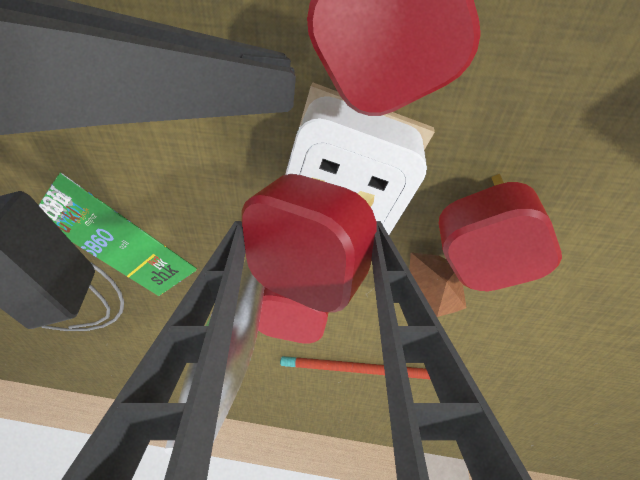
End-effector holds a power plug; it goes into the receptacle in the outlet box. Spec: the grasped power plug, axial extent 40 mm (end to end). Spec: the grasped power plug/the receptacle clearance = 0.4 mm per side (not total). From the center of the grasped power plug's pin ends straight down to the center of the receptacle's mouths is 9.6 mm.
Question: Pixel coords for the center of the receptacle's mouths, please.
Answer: (346, 192)
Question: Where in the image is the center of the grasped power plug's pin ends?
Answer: (340, 209)
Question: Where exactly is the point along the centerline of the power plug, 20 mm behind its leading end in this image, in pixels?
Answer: (318, 232)
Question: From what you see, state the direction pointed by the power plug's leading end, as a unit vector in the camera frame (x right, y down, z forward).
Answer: [0.48, -0.51, 0.72]
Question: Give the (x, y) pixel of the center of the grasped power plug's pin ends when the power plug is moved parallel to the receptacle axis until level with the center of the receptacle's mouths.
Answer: (342, 196)
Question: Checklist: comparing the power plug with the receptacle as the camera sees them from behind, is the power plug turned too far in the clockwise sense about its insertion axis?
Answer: No
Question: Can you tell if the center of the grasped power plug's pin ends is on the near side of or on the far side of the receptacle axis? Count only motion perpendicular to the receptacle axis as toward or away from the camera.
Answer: Far side
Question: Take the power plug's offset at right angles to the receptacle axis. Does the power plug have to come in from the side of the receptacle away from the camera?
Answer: Yes
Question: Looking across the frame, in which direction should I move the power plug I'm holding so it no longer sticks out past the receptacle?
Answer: To the right.
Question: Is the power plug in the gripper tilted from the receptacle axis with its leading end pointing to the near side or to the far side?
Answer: Far side
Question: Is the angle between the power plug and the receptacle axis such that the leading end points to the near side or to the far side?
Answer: Far side
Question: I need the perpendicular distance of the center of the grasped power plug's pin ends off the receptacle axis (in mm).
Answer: 2.6 mm
